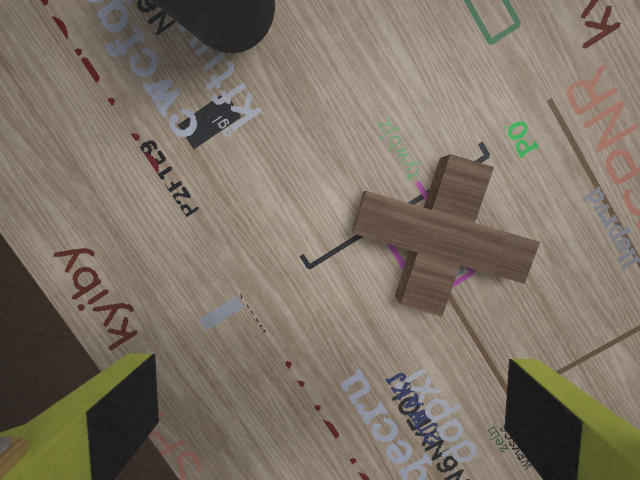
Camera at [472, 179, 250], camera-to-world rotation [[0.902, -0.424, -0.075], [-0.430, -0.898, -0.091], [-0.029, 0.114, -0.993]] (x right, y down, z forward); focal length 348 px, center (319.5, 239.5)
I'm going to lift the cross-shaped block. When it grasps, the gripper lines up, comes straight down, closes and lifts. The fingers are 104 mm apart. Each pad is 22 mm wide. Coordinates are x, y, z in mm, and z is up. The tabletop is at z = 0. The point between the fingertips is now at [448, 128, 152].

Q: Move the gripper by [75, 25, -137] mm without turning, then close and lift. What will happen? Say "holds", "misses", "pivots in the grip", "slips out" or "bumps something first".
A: holds

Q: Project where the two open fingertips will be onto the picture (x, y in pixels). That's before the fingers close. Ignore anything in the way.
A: [337, 201] and [494, 202]

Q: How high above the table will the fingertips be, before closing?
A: 15 mm
